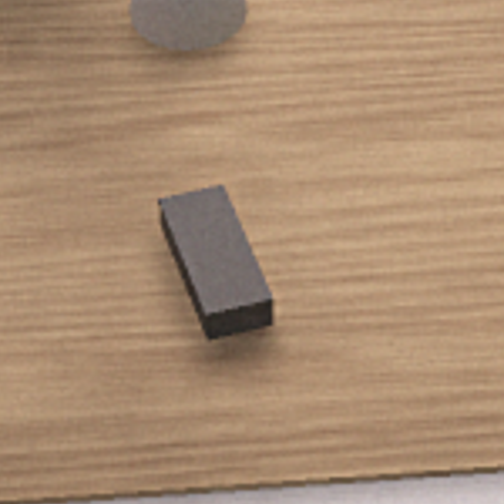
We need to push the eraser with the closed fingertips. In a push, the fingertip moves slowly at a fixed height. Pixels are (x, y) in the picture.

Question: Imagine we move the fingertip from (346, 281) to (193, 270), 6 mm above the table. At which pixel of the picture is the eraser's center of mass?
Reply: (215, 261)

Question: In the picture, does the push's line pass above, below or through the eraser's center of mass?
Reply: Below it

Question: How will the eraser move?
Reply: It slides, and turns clockwise by about 55° (seen from above).
